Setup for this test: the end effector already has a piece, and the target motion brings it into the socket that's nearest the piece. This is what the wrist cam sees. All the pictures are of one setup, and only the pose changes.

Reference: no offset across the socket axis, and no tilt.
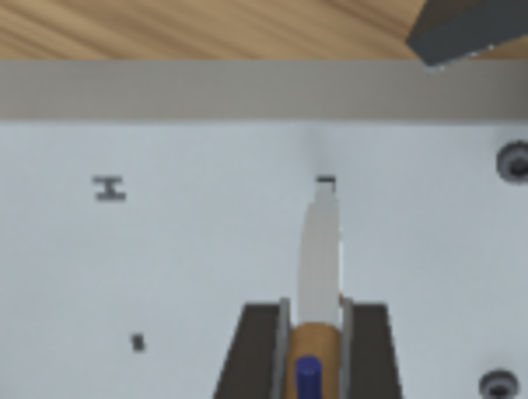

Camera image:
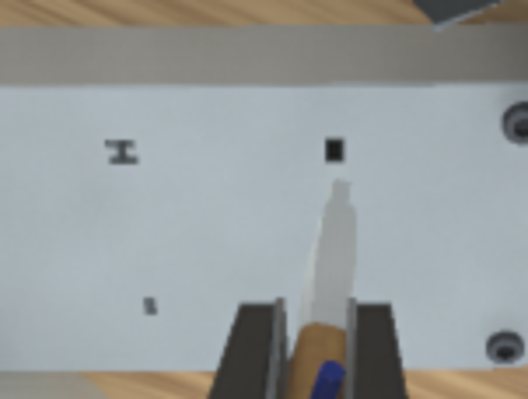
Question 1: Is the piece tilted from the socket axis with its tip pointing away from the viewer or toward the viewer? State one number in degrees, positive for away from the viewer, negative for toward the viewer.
0
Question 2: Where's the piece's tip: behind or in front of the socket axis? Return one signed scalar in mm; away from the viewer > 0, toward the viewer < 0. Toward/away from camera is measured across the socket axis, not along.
+1.6
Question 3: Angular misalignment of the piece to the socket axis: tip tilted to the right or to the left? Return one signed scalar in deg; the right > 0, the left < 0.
+3
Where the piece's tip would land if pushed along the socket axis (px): (339, 160)

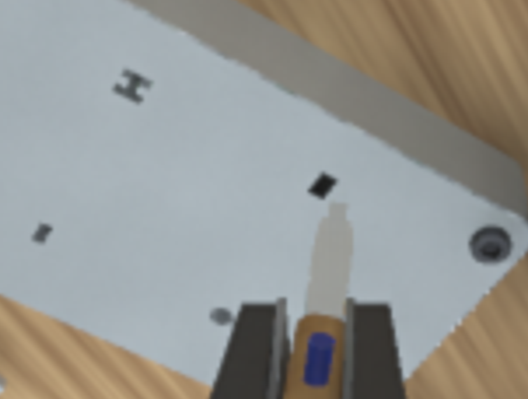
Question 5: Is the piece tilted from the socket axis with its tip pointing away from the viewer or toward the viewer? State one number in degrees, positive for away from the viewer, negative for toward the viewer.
+7
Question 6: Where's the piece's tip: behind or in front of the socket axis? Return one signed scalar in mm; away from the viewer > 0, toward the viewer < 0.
+0.4
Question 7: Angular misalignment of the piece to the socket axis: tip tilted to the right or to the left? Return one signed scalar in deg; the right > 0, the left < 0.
+3
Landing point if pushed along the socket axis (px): (337, 189)

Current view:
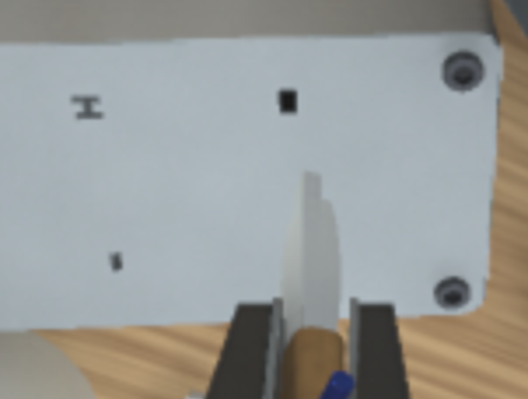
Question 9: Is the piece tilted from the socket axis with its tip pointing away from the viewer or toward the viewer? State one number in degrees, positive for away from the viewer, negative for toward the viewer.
-5
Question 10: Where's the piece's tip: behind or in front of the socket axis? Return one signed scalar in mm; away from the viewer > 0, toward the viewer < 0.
-1.1
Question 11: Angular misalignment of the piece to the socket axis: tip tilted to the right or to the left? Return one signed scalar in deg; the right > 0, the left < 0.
-1
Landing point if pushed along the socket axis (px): (307, 95)

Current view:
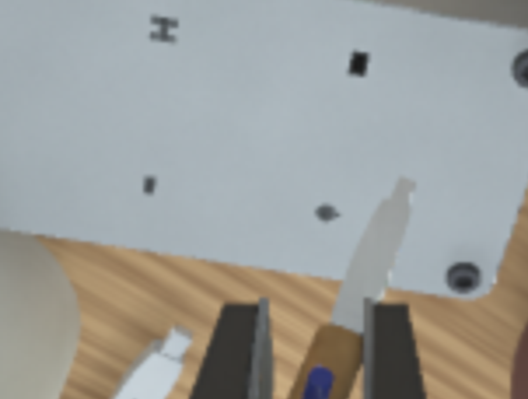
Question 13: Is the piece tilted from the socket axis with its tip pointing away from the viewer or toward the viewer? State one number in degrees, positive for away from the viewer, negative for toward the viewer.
-4
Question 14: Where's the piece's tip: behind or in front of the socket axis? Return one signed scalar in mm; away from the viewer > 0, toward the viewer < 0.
+1.0
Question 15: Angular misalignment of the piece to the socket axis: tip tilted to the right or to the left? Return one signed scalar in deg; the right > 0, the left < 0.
+16
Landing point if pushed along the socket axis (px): (402, 70)

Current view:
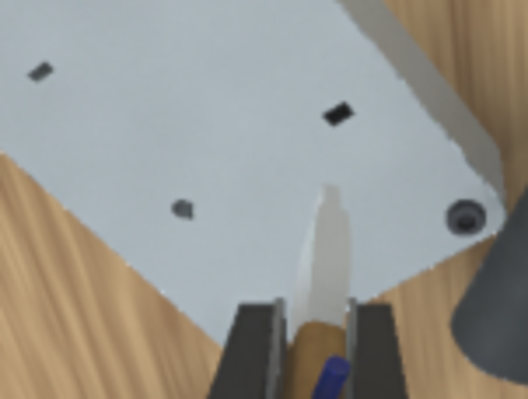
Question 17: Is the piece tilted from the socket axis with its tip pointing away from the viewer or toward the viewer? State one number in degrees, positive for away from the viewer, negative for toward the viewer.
+1
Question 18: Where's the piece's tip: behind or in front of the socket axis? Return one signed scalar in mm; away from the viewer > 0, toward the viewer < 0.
+3.6
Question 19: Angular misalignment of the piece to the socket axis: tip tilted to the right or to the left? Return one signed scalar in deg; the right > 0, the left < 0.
+1
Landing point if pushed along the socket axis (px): (331, 136)

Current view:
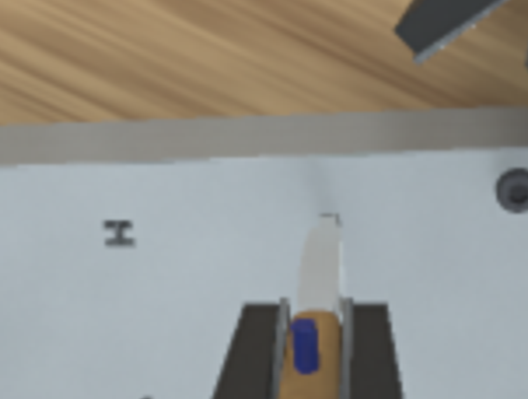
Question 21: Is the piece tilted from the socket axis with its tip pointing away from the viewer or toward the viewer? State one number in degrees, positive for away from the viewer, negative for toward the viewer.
0
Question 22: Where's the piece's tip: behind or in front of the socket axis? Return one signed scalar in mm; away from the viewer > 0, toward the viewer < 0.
-0.1
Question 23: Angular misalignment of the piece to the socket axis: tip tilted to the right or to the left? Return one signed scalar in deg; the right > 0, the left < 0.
0
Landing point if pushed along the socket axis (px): (330, 226)
